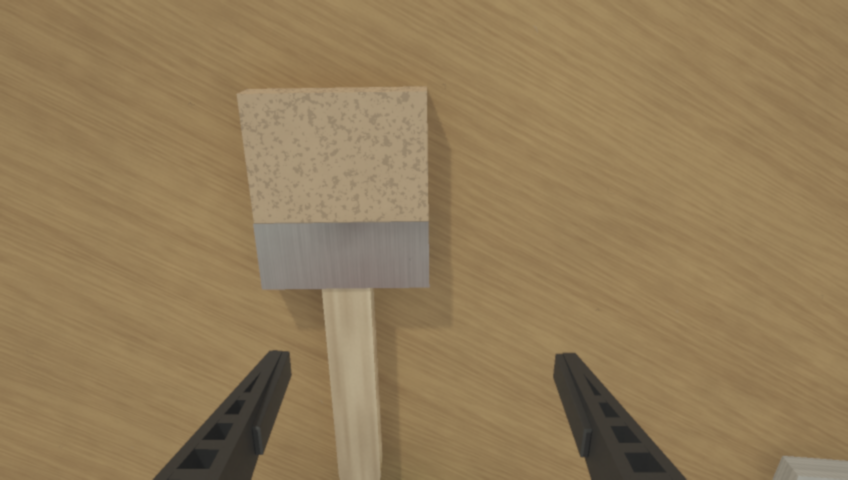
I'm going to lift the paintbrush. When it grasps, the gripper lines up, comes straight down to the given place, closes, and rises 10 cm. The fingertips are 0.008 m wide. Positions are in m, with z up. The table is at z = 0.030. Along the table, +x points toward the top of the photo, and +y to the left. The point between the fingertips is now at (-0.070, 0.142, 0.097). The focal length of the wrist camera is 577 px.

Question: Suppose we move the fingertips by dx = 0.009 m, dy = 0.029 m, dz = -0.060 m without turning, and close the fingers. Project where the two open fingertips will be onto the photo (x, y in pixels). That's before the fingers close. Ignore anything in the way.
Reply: (245, 249) and (445, 251)

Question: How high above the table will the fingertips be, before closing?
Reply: 0.008 m

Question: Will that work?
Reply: Yes

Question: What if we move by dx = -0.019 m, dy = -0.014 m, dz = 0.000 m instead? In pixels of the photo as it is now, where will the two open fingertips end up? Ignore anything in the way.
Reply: (343, 417) and (595, 419)

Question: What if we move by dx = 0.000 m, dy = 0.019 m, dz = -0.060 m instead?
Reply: (273, 271) and (469, 273)

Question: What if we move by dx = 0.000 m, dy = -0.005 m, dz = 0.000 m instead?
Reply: (310, 362) and (573, 364)
